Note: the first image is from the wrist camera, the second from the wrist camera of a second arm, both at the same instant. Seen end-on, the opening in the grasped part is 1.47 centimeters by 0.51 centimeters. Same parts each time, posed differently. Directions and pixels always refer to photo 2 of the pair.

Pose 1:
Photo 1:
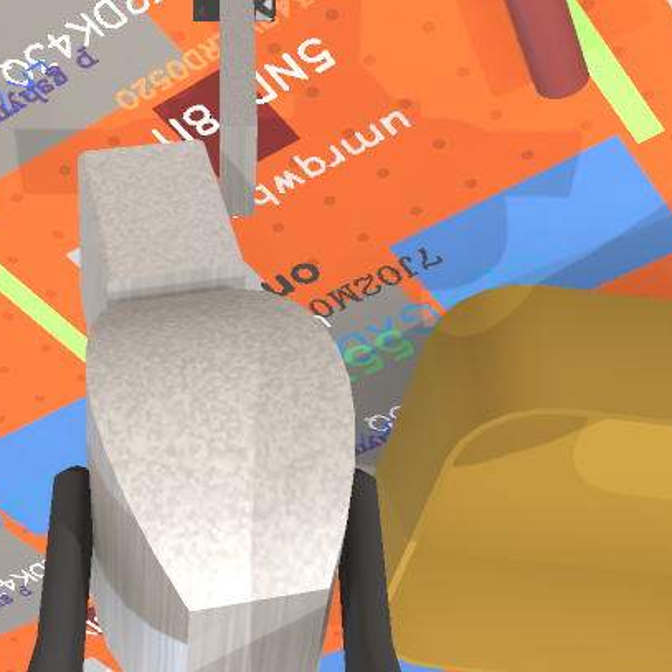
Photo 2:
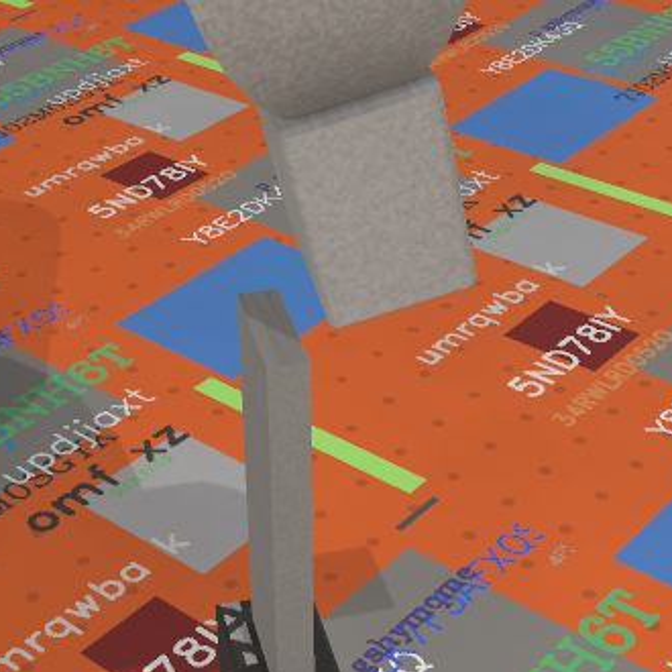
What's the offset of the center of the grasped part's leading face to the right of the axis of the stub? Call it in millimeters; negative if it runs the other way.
10.0

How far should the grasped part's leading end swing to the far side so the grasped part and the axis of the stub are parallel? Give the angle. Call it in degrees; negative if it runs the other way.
-3

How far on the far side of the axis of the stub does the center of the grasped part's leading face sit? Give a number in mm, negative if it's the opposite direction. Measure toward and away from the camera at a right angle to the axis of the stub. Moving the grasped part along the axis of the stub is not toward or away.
5.5

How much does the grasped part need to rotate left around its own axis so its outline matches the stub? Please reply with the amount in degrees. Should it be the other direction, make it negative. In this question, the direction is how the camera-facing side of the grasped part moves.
-3
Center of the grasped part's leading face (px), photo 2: (376, 246)

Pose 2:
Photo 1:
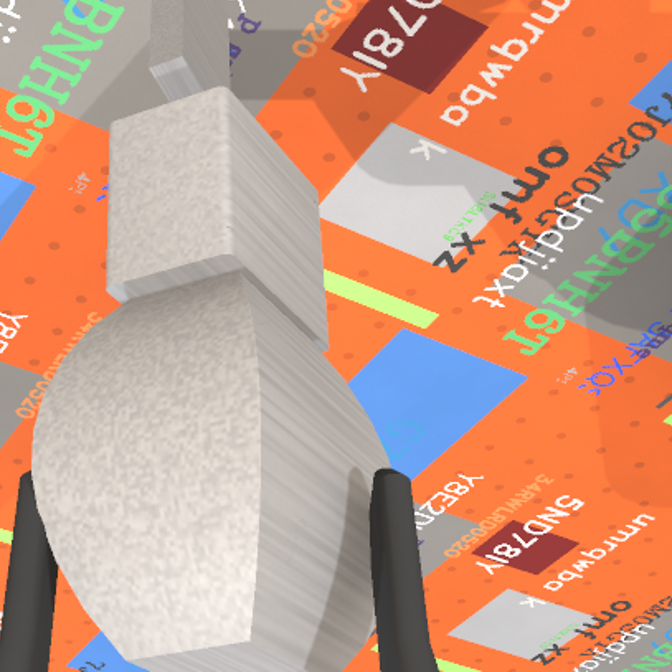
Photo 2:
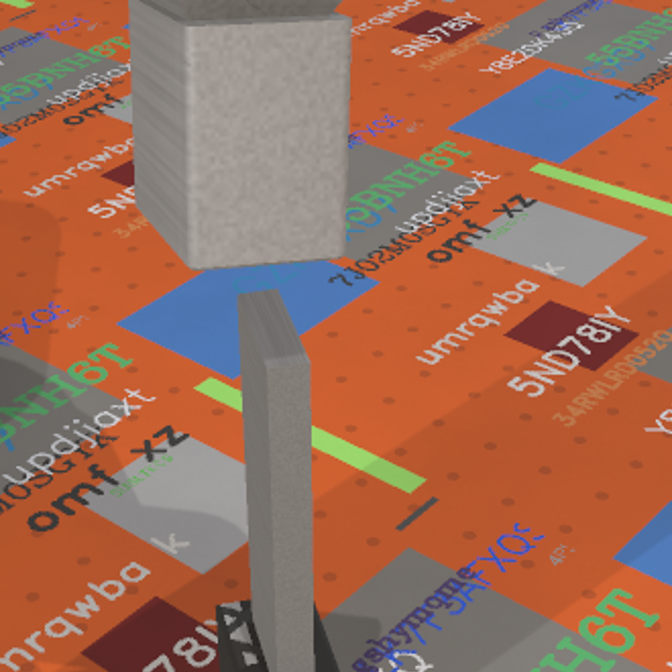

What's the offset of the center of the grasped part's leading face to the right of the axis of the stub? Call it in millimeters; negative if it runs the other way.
-3.2

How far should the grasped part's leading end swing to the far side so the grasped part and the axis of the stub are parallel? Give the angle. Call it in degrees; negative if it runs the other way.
14

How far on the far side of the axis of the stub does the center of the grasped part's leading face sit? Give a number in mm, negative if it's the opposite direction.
-1.1

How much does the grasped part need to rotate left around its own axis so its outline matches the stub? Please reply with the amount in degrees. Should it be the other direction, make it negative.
4
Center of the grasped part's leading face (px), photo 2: (233, 231)

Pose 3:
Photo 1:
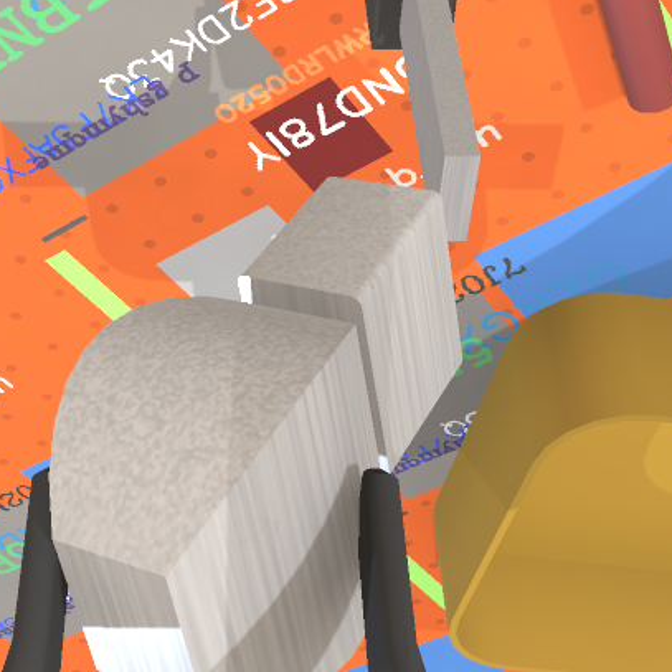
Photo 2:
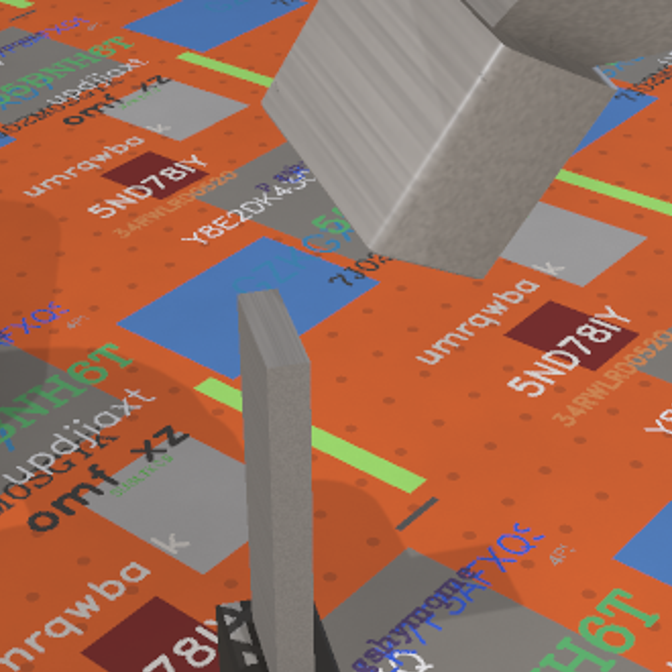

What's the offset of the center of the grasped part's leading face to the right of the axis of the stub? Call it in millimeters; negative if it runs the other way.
9.0

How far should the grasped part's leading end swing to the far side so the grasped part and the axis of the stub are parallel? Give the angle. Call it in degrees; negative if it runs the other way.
4

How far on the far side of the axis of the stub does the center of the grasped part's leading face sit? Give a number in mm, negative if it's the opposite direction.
-0.1

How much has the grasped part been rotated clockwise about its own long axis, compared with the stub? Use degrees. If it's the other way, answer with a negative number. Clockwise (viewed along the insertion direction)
-14
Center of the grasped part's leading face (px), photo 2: (368, 190)

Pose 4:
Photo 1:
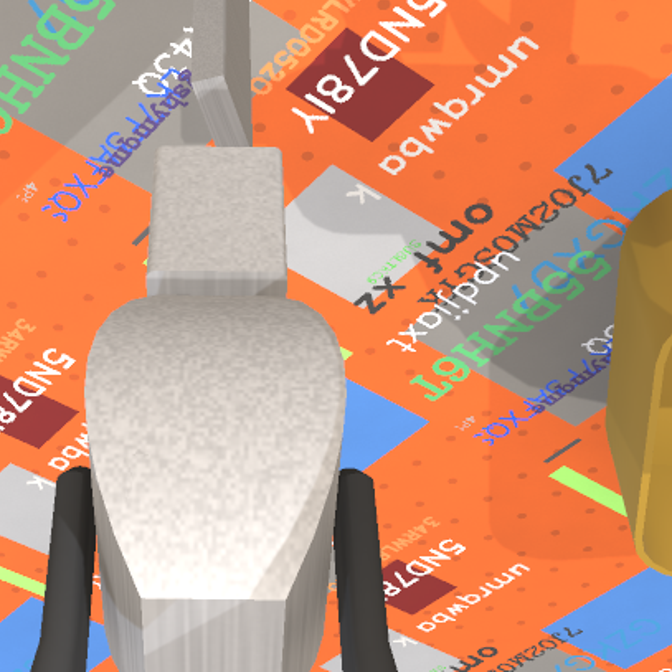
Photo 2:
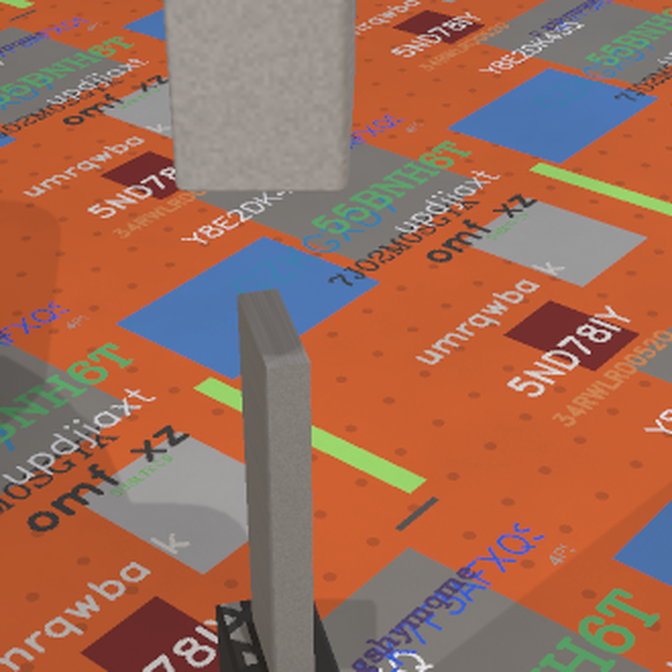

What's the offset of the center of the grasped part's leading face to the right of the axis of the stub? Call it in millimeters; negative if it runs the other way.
0.4

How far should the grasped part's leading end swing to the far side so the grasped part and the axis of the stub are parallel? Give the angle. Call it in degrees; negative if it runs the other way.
-1

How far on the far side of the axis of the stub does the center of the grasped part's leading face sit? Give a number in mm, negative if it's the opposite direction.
-2.3

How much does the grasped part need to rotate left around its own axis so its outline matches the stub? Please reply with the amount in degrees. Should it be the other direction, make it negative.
-17
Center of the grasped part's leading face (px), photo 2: (270, 127)

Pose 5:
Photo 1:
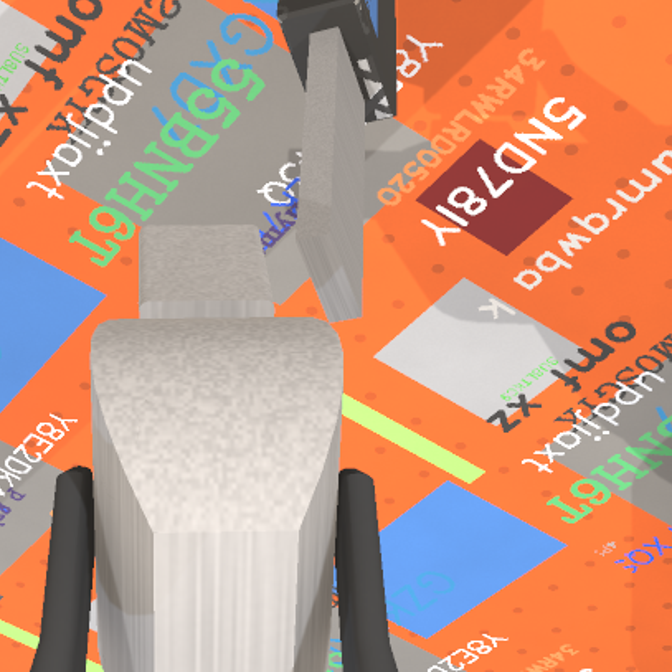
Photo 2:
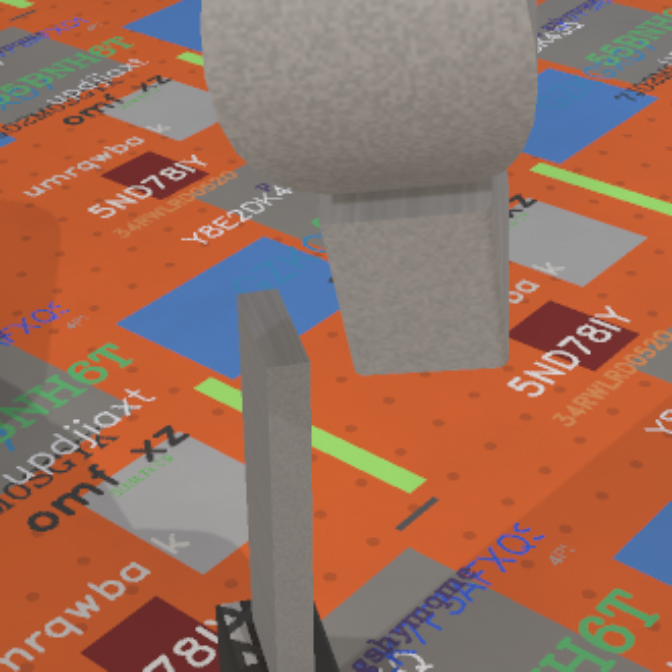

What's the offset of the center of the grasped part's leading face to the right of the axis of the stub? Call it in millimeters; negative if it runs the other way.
15.4

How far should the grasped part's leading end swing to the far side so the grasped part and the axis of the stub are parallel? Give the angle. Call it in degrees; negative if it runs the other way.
-17

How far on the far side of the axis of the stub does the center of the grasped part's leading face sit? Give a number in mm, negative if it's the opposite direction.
1.9

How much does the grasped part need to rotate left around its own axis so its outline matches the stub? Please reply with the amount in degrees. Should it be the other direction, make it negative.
-20
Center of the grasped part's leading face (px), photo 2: (434, 276)
